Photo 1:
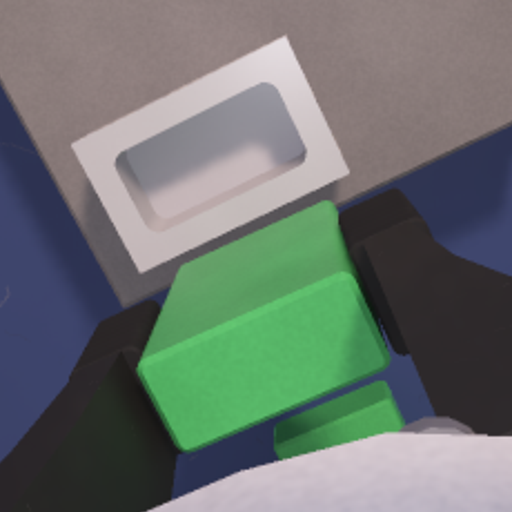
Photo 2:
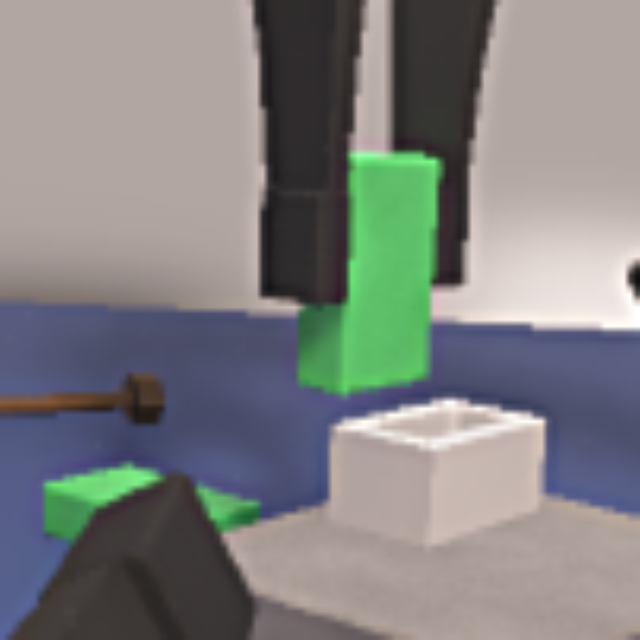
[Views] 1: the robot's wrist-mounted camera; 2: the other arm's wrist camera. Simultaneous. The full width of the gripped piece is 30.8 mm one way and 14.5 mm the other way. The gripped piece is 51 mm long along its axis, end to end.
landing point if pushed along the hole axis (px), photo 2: (361, 406)
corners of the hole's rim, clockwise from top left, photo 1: (109, 157), (271, 76), (311, 160), (151, 237)
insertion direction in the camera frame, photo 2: [-0.06, 0.98, 0.19]
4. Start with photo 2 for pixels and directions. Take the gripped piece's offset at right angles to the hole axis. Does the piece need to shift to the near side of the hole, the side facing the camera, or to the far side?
near
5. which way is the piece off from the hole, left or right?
left
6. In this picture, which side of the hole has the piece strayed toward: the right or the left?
It has strayed toward the left.
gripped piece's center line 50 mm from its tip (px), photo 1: (263, 365)
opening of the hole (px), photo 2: (442, 422)
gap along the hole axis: 6 mm
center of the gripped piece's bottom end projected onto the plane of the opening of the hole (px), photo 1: (269, 260)
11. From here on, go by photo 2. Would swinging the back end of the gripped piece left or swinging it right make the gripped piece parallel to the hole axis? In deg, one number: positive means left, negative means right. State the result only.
0
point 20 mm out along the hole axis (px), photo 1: (201, 176)
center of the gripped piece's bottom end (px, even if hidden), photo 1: (269, 267)
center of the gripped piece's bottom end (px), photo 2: (362, 382)
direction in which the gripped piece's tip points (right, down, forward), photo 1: [0.02, -0.25, 0.97]
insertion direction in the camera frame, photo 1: [0.02, -0.25, 0.97]
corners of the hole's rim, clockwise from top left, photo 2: (366, 426), (454, 406), (514, 418), (428, 440)
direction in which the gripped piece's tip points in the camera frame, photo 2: [-0.06, 0.98, 0.19]
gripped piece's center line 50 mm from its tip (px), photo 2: (374, 158)
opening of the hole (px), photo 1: (210, 158)
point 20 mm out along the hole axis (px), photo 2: (448, 332)
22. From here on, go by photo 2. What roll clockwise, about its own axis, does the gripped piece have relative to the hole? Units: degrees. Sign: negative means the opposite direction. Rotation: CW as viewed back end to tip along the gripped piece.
1
